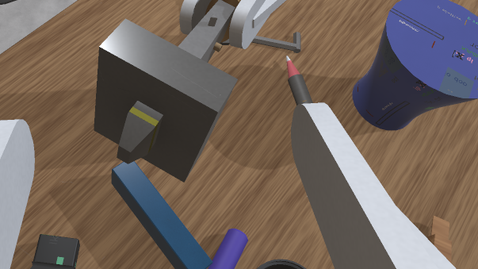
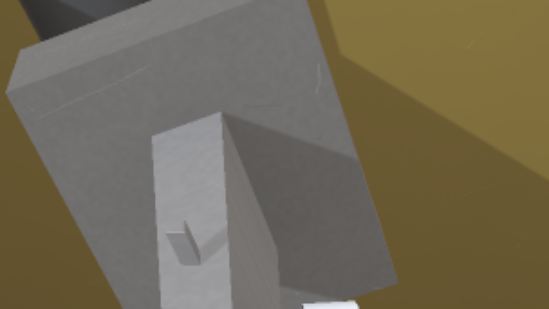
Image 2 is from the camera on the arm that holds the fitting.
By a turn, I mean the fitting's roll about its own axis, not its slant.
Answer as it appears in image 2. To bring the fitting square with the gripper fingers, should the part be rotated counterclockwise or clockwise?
clockwise
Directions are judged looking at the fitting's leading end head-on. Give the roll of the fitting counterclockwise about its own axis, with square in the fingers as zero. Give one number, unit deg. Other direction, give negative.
-18
